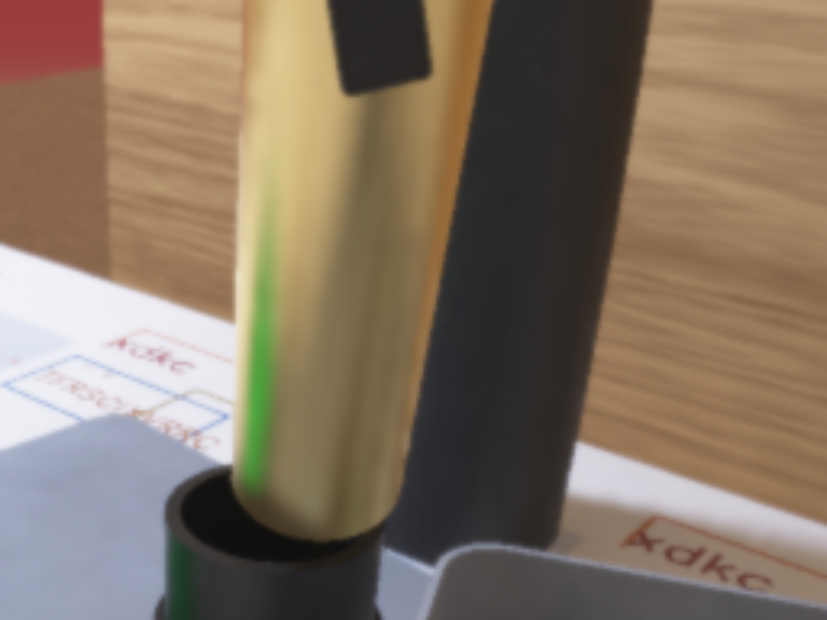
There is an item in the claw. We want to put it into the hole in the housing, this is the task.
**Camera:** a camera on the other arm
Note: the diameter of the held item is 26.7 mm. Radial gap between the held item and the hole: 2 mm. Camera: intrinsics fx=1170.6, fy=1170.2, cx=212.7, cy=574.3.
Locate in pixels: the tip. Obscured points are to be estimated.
[316, 476]

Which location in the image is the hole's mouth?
[274, 511]

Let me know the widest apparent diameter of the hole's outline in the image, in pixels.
189 px

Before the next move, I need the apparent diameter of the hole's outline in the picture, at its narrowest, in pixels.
95 px

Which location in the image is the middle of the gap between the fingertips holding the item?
[371, 64]

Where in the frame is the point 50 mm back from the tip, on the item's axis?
[345, 197]

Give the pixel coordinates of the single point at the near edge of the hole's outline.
[269, 562]

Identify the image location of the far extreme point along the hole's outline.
[278, 467]

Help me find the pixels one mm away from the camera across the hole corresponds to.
3.1

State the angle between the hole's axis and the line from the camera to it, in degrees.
60°

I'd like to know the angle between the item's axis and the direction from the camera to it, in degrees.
44°

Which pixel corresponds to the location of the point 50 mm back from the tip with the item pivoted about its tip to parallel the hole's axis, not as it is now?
[340, 148]

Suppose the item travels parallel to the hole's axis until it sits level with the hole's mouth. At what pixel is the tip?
[313, 514]

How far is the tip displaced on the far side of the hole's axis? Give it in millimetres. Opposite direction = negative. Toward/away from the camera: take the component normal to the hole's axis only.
-0.2

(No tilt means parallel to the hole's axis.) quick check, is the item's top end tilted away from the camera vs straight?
no

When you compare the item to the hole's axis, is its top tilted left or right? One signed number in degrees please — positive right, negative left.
1

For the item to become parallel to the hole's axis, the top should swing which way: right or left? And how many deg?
Left, 1°
